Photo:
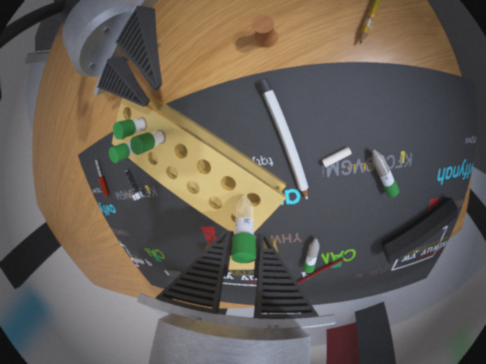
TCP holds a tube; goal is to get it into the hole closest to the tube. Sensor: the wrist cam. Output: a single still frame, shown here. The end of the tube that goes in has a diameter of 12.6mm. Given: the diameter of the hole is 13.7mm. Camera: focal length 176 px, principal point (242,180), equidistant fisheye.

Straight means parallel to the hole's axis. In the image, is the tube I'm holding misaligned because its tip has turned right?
No

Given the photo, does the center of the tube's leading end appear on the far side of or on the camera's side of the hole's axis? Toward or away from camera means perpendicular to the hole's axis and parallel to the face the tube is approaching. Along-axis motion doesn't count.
Camera's side

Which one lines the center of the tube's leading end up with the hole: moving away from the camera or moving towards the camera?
Away

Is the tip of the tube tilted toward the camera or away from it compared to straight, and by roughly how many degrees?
Toward the camera, 9°

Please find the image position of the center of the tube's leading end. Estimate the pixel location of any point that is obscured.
(244,196)

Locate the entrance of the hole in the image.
(252,199)

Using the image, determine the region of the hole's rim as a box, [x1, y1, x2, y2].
[244, 192, 260, 206]

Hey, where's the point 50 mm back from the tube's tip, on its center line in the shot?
(243,250)

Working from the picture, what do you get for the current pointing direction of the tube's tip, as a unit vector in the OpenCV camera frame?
[0.02, -0.61, 0.79]

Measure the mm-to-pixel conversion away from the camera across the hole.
1.0

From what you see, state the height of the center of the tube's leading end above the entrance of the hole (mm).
4.2 mm

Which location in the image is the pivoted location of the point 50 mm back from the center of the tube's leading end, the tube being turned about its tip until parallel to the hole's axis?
(226,237)

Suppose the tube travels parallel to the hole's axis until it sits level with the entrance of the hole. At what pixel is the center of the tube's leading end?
(245,194)
